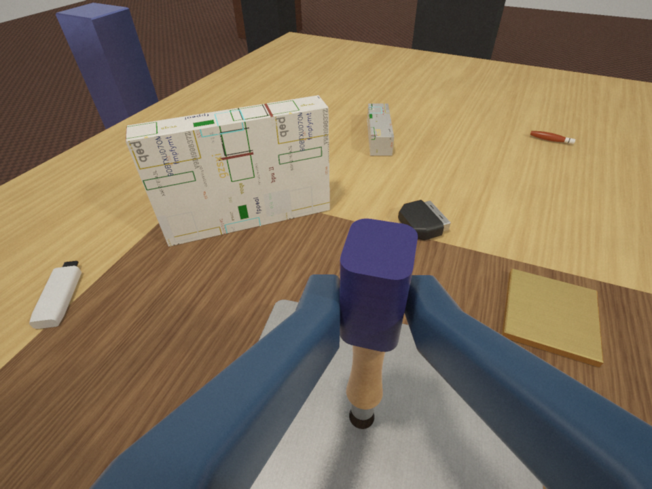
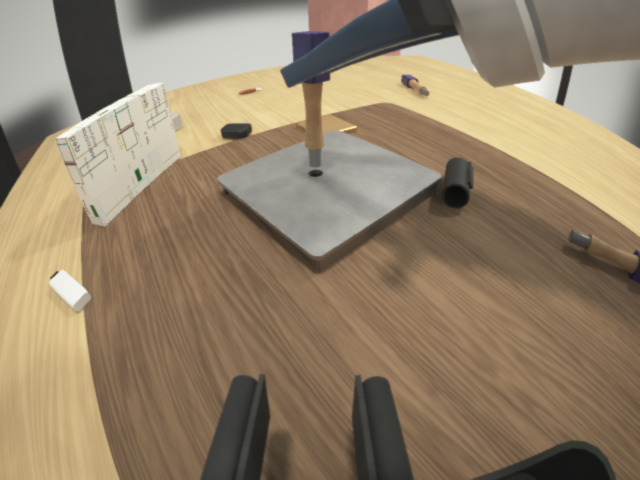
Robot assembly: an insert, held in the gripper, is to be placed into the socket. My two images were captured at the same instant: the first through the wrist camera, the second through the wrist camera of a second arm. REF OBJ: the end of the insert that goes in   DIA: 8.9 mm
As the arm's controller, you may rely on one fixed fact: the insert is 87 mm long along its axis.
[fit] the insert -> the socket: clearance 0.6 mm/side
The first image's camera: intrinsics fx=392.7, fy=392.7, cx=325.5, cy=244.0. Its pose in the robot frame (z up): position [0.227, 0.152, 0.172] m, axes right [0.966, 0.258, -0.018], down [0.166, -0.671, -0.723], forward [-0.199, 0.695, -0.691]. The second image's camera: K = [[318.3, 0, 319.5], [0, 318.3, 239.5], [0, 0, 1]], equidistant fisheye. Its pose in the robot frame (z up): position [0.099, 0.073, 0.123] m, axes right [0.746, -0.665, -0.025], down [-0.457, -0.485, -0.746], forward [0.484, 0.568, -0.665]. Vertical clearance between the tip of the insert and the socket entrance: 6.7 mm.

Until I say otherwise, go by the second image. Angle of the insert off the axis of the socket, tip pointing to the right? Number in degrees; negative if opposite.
0
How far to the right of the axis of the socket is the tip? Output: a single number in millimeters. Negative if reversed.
0.0
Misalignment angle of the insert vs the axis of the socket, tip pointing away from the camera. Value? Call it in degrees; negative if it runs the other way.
0
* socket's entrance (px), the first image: (361, 416)
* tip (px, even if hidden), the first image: (362, 408)
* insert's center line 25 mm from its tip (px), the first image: (365, 377)
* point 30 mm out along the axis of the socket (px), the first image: (365, 379)
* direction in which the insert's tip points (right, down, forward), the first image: [0.02, 0.72, 0.69]
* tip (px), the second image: (315, 164)
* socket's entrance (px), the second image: (315, 173)
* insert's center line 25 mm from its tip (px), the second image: (314, 130)
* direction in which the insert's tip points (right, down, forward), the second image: [0.02, 0.75, 0.67]
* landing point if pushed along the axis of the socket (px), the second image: (315, 173)
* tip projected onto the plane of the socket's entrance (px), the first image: (361, 416)
